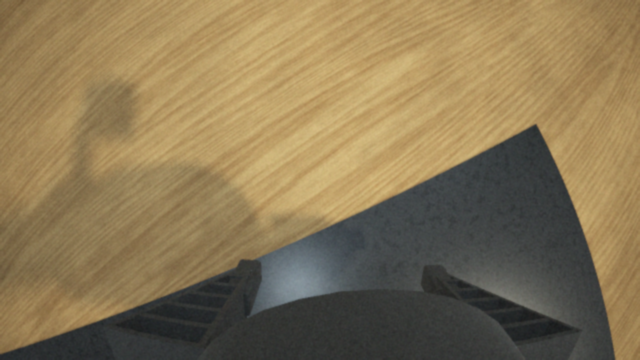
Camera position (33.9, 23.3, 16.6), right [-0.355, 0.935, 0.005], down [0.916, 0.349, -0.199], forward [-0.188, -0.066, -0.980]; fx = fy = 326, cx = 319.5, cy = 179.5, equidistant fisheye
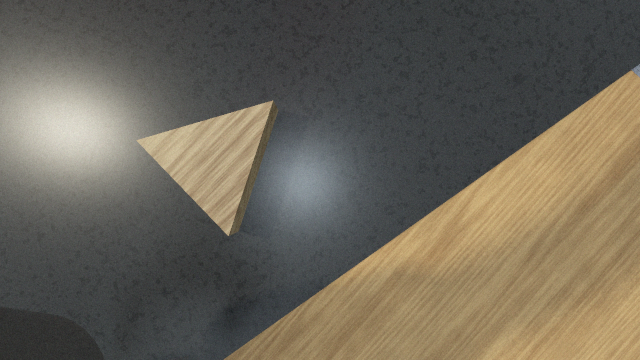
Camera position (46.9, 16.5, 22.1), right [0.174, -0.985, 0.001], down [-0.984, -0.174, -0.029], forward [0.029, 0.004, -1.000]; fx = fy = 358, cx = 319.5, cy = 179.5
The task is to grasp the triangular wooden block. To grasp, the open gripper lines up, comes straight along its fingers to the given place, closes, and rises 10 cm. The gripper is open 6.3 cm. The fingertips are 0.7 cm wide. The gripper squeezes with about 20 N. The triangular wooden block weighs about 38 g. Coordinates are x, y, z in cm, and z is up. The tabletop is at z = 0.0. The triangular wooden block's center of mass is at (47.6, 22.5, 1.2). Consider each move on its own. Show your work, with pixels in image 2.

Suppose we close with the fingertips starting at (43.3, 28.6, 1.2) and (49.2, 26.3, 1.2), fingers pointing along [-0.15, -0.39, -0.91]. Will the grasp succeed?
Open fingertips: (103, 216) and (160, 124)
Their height above the table: 1.2 cm
Way in: clear.
The fingers overlap it by 0.8 cm from their tips.
They only catch its edge, so the first finger pushes it aside.
Answer: No.

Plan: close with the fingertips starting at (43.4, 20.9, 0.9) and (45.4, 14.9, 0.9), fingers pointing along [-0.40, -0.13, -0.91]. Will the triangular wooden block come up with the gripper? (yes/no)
Open fingertips: (235, 236) and (340, 220)
Their height above the table: 0.9 cm
Way in: a finger hits the triangular wooden block at (213, 220).
Answer: no
